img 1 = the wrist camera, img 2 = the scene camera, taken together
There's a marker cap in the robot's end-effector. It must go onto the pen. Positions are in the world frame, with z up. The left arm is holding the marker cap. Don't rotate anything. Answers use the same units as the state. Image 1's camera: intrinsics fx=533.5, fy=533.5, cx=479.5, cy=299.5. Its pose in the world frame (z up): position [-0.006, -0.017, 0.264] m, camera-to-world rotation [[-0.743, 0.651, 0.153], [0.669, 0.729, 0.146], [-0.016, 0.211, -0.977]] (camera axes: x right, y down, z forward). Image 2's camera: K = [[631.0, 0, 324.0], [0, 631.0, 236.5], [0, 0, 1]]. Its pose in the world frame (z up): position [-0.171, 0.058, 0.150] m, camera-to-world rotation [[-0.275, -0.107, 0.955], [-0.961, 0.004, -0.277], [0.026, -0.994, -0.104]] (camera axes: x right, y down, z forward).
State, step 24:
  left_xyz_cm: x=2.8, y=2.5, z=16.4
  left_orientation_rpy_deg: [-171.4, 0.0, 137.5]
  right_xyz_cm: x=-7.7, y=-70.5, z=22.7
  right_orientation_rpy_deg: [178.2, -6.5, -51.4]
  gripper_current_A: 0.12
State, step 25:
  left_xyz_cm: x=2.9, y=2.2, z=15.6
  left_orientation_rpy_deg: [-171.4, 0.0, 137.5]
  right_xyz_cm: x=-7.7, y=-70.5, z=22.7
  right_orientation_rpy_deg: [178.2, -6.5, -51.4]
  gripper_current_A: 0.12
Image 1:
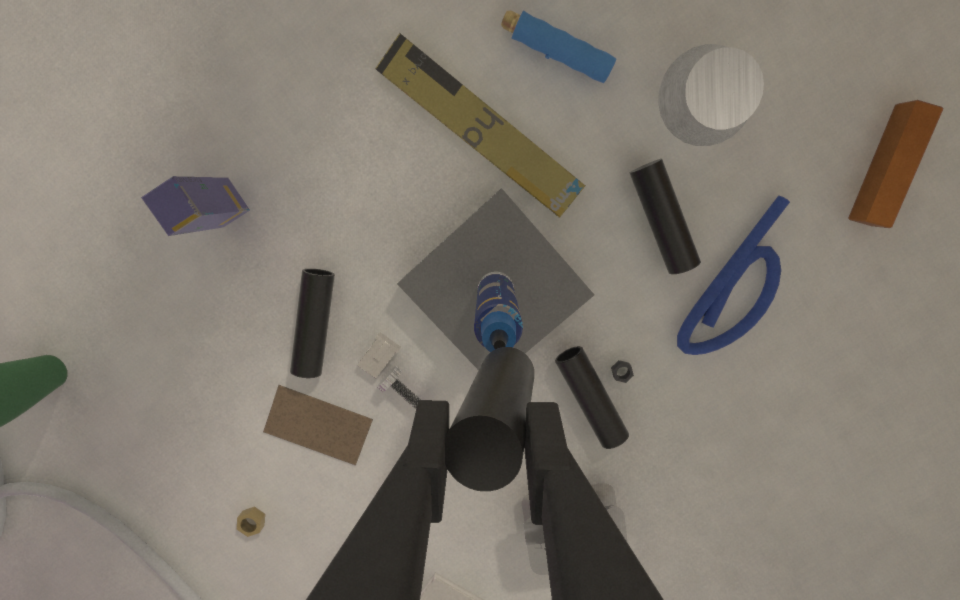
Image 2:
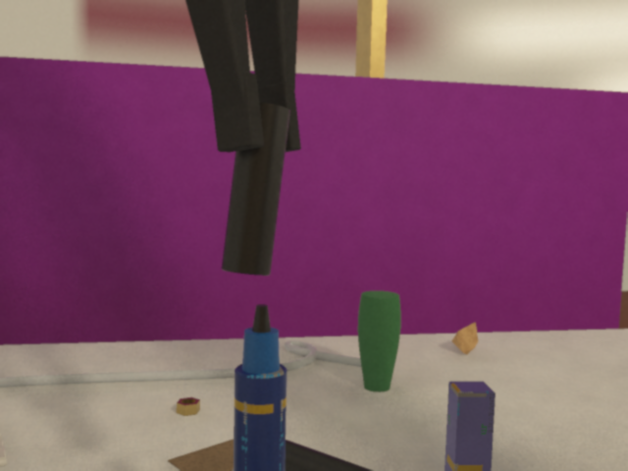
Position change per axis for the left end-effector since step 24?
x=0.1, y=-0.3, z=-0.8

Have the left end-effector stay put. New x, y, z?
x=2.9, y=2.2, z=15.6
